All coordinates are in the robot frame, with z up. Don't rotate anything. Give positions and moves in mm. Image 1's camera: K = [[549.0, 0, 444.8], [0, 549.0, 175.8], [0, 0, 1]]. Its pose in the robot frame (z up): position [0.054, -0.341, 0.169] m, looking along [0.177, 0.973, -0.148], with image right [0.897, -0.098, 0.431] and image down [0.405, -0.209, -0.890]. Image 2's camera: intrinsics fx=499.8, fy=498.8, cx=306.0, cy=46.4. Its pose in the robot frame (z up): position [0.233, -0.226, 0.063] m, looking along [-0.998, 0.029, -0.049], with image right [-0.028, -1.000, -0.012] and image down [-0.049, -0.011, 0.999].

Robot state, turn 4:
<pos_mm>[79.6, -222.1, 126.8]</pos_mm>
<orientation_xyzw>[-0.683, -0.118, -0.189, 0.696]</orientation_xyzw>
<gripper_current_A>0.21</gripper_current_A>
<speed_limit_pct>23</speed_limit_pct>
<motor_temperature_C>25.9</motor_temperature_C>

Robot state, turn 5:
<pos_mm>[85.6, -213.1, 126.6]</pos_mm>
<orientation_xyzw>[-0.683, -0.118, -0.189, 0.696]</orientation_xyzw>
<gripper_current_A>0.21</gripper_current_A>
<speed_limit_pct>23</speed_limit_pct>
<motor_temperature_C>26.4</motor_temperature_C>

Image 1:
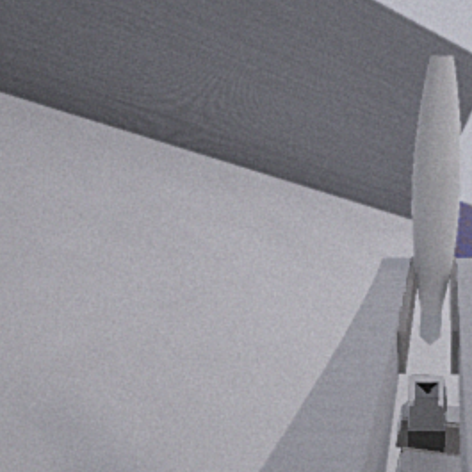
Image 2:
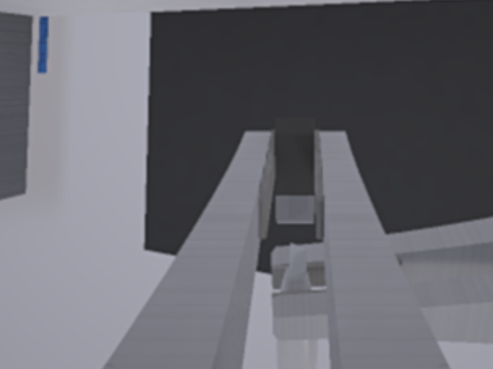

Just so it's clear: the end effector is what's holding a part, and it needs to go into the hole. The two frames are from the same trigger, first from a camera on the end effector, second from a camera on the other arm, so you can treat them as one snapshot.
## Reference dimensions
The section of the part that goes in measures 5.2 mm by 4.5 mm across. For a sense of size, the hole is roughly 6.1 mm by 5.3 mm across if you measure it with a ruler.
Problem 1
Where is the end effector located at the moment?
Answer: [85.6, -213.1, 126.6]
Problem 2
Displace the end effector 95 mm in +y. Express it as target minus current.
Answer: [0.0, 95.0, 0.0]
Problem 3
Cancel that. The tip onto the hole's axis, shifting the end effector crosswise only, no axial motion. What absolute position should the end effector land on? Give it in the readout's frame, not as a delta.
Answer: [85.5, -213.1, 126.6]
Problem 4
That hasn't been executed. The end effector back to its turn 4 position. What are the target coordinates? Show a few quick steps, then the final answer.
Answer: Now at [85.6, -213.1, 126.6]
Move by [-6.0, -9.0, 0.2]
x: 85.6 - 6.0 = 79.6
y: -213.1 - 9.0 = -222.1
z: 126.6 + 0.2 = 126.8
So: [79.6, -222.1, 126.8]
